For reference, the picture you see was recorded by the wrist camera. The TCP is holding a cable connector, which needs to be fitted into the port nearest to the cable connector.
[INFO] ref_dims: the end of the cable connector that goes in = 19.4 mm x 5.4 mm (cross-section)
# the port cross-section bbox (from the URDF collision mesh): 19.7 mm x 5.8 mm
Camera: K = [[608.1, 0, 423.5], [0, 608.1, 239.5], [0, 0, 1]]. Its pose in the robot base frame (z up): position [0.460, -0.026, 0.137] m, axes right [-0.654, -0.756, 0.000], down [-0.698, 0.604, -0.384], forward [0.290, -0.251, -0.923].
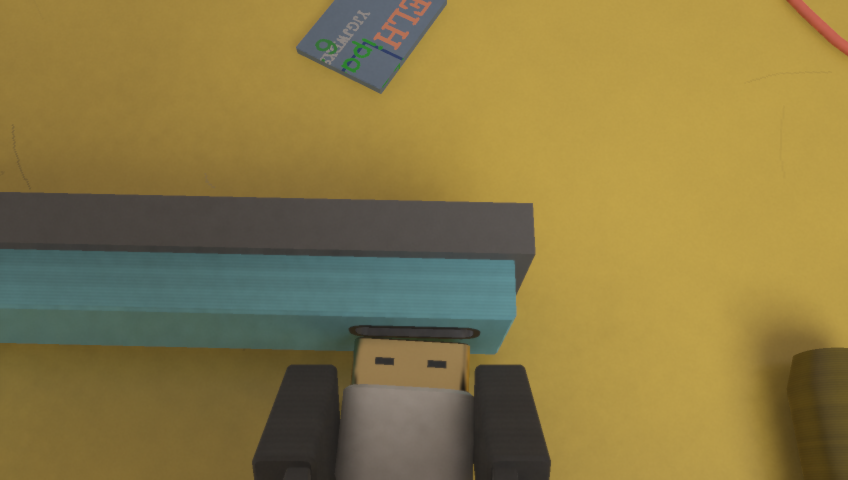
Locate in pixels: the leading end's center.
x=412, y=343
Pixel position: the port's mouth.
x=414, y=332
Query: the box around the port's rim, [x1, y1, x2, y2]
[355, 326, 473, 337]
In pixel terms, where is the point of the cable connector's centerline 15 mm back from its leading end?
x=406, y=436
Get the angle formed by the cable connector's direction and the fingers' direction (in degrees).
47°
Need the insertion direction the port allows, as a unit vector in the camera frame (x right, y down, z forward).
[0.02, -0.92, 0.38]
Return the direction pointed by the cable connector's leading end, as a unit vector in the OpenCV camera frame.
[0.06, -0.93, 0.37]
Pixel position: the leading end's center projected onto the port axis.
x=414, y=340
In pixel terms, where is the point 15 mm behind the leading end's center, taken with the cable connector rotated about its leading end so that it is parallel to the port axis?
x=409, y=436
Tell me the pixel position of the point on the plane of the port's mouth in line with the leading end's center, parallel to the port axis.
x=412, y=334
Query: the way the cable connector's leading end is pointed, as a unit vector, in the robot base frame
[0.72, -0.70, 0.01]
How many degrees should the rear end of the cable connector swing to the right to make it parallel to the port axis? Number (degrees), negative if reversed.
2
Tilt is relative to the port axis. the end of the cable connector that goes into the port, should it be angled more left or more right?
left
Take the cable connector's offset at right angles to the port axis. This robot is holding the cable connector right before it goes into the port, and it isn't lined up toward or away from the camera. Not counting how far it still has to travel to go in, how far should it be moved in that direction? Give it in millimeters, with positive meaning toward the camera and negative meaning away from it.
+1.6 mm
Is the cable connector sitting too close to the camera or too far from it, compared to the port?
Too far
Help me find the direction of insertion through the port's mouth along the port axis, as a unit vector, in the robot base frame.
[0.74, -0.67, 0.00]
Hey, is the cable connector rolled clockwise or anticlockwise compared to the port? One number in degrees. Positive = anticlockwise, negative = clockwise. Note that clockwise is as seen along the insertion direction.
0
